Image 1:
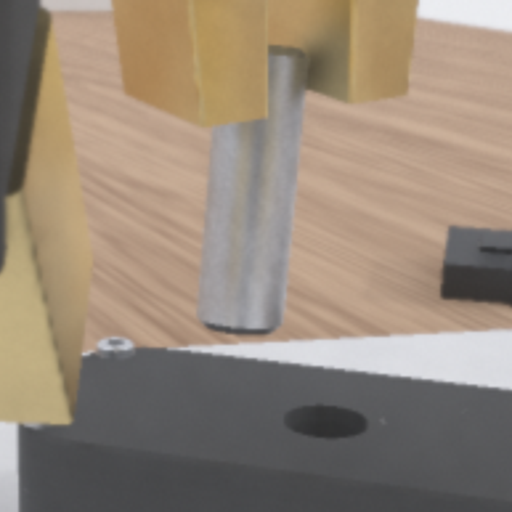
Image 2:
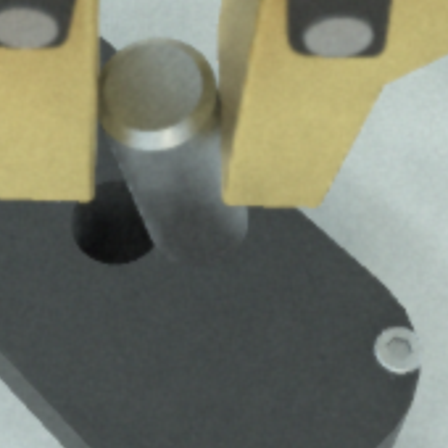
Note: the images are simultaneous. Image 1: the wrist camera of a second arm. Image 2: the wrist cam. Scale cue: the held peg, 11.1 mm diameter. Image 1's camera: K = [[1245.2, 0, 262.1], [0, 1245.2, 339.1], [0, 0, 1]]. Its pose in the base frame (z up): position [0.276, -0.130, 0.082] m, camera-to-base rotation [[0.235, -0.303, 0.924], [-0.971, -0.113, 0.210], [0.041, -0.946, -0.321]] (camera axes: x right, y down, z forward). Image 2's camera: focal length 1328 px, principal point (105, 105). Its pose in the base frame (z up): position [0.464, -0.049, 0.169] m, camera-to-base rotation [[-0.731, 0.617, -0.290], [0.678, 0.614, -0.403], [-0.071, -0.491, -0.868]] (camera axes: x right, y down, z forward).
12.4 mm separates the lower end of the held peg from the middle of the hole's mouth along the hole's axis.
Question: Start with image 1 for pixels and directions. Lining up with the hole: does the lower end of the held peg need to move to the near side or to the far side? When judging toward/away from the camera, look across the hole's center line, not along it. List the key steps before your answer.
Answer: Image 1: tip at (239, 328), hole at (325, 421)
Image 2: tip at (199, 223), hole at (116, 221)
Let g be the gap along the axis, d the offset away from image 1's camera, and s the offset to the right in image 1
s ≈ -11.8 mm
In image 1 it looks 11.0 mm out along the axis: 0.93 g + 0.38 d + 0.01 s = 11.0
In image 2 it looks -1.6 mm out along the axis: 0.42 g - 0.66 d + 0.62 s = -1.6
Solving: g = 12.3 mm, d = -0.8 mm
Final answer: far side
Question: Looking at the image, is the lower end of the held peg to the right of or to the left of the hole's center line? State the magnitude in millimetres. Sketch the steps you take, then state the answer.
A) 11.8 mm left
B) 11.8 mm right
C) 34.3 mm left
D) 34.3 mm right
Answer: Tip at (239, 328), hole at (325, 421)
Gap along the axis ≈ 12.4 mm
Pushed straight in, it lands at (235, 418)
Its miss has a component of 90.1 px left
Scale that way ≈ 7.66 px/mm
Offset = 90.1 / 7.66 = 11.8 mm
Final answer: A
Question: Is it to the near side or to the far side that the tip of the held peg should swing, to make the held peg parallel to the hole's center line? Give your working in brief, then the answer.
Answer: Tip at (239, 328)
20 mm back along its center line: (253, 170)
If it were straight, that would be at (244, 172)
The difference has a component of 3.9 px to the far side
At about 1.6 px/mm, that's 3.9 / 1.6 = 2.4 mm
Its top leans asin(2.4 / 20) = 7° that way, so its tip points to the near side
Final answer: far side
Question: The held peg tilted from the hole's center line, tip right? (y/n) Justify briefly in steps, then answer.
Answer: Tip at (239, 328)
20 mm back along its center line: (253, 170)
If it were straight, that would be at (244, 172)
The difference has a component of 7.8 px right
At about 8.13 px/mm, that's 7.8 / 8.13 = 1.0 mm
Its top leans asin(1.0 / 20) = 3° that way, so its tip points left
Final answer: no
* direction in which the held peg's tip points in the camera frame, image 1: [-0.09, 0.97, 0.20]
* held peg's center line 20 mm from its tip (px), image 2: (175, 154)
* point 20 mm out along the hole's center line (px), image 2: (105, 145)
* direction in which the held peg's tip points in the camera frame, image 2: [0.18, 0.42, 0.89]
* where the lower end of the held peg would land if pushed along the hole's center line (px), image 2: (200, 266)
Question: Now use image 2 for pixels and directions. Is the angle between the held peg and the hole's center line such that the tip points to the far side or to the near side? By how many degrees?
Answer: far side, 4°
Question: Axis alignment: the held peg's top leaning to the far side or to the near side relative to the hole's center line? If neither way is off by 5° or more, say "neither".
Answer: neither
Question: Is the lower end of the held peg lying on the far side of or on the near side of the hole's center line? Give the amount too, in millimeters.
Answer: near side, 6.9 mm
